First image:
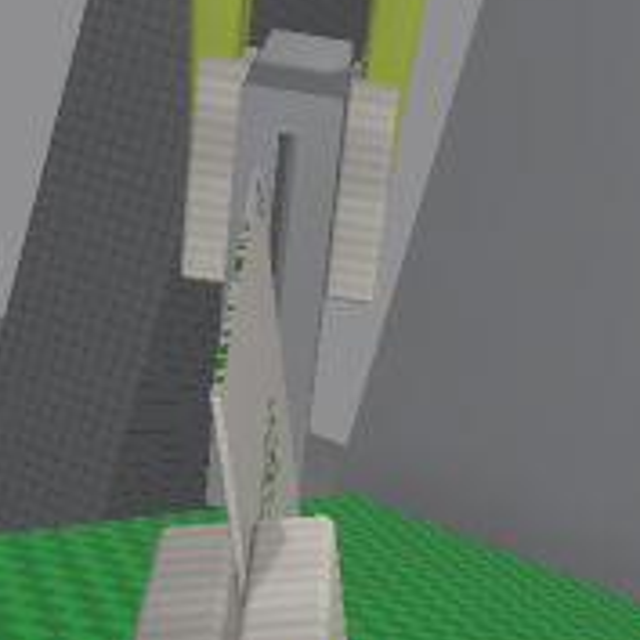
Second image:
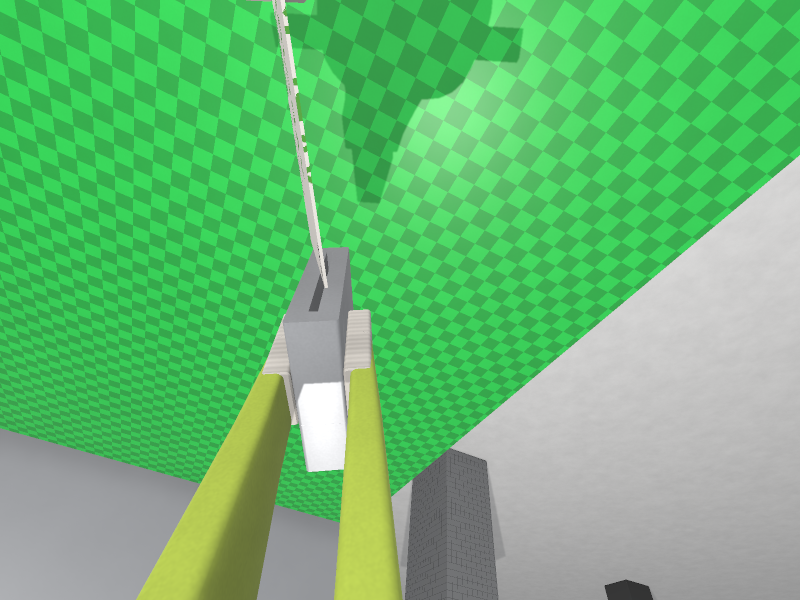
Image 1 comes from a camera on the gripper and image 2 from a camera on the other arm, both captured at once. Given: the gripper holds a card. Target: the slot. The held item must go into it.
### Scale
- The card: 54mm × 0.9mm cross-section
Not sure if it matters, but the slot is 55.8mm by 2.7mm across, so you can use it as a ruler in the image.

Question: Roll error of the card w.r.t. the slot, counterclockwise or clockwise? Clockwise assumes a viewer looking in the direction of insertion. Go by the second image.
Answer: Counterclockwise

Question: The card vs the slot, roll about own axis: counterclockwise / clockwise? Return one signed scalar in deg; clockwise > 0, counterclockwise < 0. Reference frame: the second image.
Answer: -12

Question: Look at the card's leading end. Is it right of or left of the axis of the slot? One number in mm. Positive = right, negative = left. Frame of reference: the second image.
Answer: -1.2

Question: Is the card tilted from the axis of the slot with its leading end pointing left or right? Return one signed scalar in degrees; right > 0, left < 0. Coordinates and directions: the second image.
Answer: 2

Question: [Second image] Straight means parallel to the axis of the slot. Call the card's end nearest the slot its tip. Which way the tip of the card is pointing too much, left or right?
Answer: It points too much to the right.

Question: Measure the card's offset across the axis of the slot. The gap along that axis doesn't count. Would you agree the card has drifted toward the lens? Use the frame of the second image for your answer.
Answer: No

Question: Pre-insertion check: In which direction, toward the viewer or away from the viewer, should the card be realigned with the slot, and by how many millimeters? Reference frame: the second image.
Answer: Toward the viewer, 3.0 mm
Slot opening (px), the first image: (270, 315)
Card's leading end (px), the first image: (277, 344)
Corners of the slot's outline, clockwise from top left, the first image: (279, 132), (297, 135), (263, 477), (246, 475)
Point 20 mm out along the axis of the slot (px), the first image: (259, 361)
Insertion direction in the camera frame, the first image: [-0.08, -0.45, 0.89]
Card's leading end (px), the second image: (318, 260)
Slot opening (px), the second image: (323, 276)
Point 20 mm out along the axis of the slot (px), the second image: (317, 218)
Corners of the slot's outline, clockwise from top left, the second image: (326, 252), (333, 251), (318, 311), (308, 311)
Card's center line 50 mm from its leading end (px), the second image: (292, 99)
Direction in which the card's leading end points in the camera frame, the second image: [0.06, 0.91, 0.42]
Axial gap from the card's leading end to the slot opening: 4.8 mm
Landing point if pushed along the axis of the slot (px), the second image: (319, 273)
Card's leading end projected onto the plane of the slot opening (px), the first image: (279, 333)

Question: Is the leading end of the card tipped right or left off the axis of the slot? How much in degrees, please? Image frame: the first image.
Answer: Left, 3°

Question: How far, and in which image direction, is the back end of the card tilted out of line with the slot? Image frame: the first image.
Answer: 3° to the right
